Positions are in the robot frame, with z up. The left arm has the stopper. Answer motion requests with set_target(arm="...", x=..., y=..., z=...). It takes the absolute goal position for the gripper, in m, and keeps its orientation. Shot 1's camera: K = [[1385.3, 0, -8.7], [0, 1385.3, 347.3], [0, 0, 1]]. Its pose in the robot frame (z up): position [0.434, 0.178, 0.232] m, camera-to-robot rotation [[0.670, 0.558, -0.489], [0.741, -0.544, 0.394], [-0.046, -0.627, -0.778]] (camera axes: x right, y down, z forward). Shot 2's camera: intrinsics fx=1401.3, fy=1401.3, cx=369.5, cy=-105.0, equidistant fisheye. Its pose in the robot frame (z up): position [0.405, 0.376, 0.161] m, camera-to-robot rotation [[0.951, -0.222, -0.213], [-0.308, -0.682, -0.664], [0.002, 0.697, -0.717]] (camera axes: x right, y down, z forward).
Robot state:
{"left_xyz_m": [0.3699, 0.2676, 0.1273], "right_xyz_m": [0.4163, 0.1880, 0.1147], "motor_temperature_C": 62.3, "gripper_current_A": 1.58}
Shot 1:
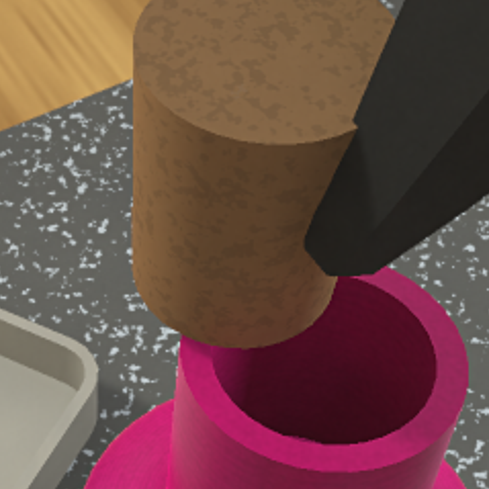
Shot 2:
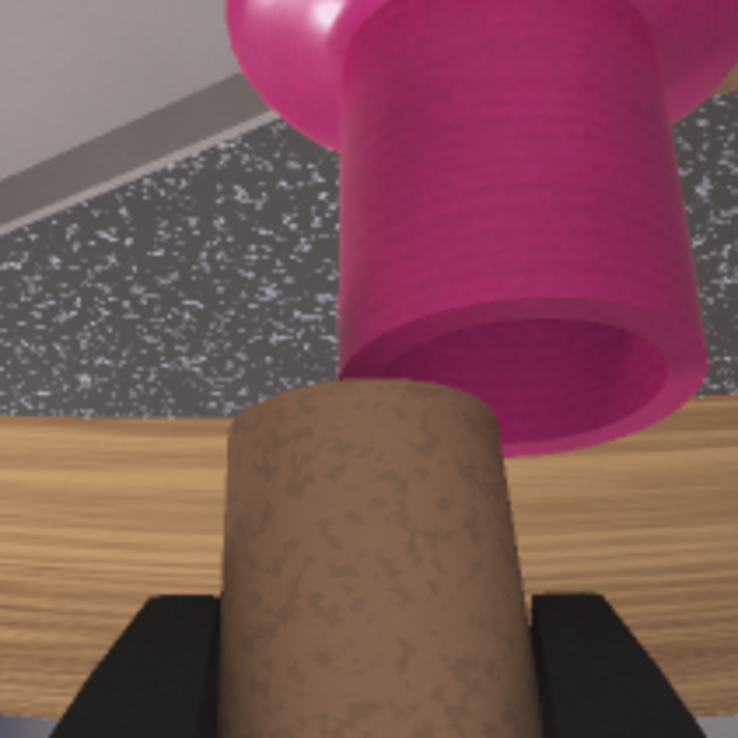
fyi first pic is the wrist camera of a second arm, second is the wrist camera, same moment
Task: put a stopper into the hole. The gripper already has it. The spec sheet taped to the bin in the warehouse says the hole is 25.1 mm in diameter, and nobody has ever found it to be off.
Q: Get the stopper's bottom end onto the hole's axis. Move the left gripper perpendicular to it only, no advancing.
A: set_target(arm="left", x=0.3842, y=0.2669, z=0.1273)
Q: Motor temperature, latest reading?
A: 62.3 C
